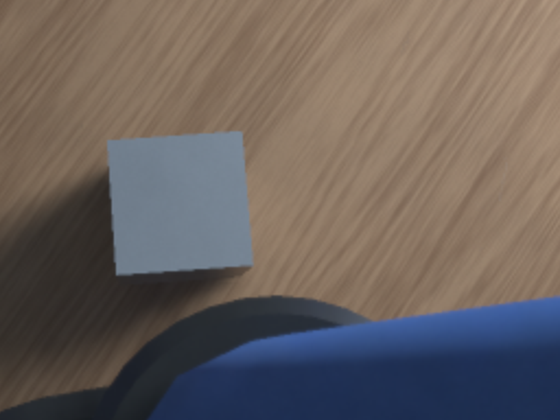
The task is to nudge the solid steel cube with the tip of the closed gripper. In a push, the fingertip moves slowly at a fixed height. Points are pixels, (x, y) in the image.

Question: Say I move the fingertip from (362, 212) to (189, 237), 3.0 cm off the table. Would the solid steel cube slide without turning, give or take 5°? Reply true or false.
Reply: false
